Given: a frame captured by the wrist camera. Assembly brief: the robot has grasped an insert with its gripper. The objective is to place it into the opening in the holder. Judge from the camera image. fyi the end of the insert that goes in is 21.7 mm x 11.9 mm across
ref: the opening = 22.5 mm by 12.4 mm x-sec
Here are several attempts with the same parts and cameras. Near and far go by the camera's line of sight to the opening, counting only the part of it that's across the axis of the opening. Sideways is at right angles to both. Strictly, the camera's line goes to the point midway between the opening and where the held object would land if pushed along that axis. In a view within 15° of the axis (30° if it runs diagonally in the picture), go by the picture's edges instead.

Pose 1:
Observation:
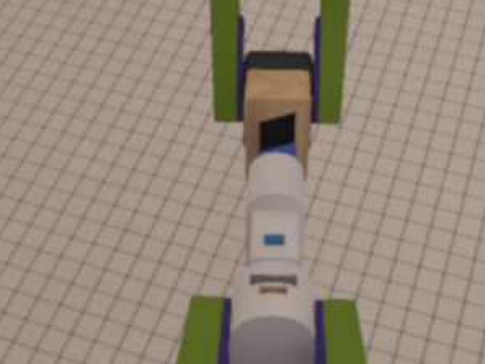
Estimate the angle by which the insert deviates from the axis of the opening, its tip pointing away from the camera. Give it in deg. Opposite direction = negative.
0
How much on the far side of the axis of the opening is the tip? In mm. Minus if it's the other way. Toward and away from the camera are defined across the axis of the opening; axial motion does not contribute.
0
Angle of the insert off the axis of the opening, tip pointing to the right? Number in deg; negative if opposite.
0
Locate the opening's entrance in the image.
(276, 141)

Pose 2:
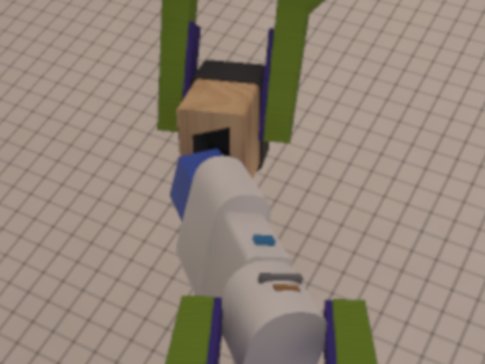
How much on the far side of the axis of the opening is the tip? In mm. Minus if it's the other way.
4
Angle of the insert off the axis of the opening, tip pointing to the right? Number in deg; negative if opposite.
-28
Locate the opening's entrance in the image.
(211, 156)

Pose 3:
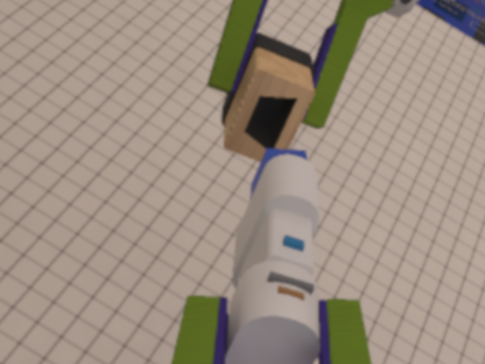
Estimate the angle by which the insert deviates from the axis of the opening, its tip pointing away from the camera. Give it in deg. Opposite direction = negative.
-4
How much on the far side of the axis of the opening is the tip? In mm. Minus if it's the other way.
6
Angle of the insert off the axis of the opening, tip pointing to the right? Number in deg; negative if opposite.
3
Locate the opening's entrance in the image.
(268, 120)

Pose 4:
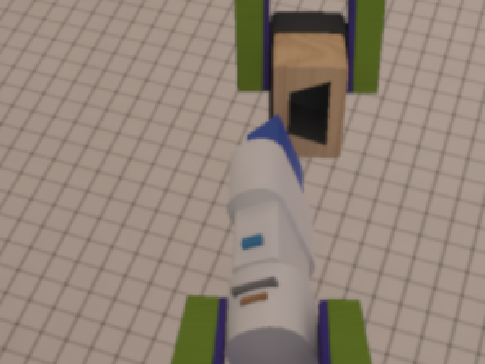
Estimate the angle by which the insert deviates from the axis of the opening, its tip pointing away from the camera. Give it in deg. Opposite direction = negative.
-5
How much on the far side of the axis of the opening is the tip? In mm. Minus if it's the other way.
9
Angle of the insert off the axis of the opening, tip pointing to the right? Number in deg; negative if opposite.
0
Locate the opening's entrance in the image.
(308, 114)

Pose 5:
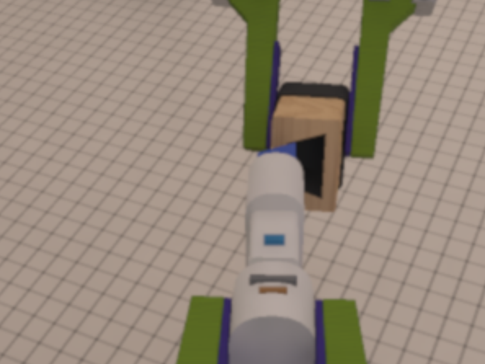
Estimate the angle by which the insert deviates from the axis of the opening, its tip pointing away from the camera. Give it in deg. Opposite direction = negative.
-8
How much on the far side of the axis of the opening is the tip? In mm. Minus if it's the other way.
3
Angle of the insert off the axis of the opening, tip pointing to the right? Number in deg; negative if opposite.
-8
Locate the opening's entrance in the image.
(304, 165)

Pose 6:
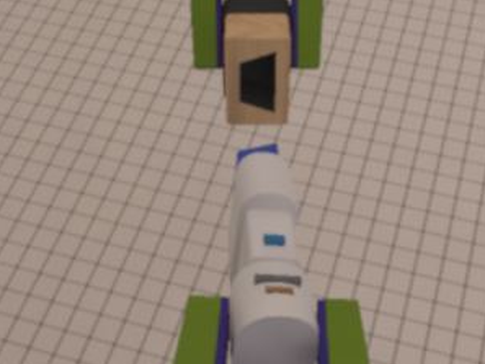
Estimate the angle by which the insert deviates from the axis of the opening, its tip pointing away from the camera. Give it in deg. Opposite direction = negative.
0
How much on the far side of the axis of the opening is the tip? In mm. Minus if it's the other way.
15
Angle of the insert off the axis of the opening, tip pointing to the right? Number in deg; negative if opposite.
-3
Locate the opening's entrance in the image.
(257, 83)

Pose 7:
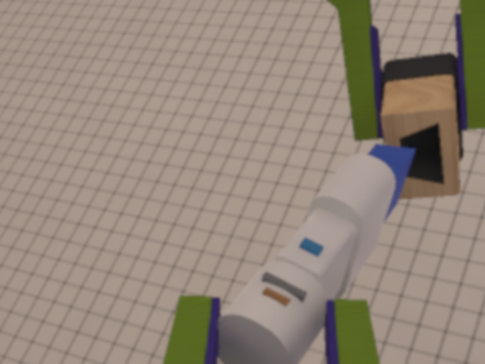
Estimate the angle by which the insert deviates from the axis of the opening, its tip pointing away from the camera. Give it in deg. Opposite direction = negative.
-3
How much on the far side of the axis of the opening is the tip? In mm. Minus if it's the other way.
-2
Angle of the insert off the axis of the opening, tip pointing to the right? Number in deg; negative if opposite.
20
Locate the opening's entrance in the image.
(421, 156)

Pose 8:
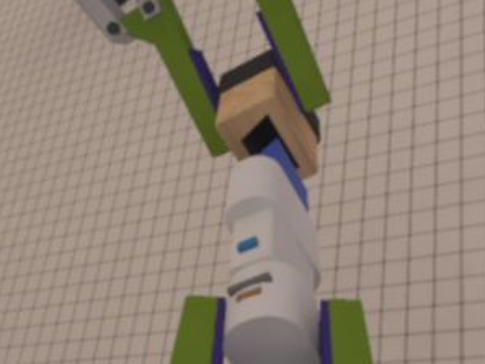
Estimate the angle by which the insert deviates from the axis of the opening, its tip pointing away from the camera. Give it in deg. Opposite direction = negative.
-1
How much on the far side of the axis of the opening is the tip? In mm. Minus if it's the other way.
3
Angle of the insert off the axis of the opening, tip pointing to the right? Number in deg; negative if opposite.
0
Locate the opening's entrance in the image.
(267, 149)
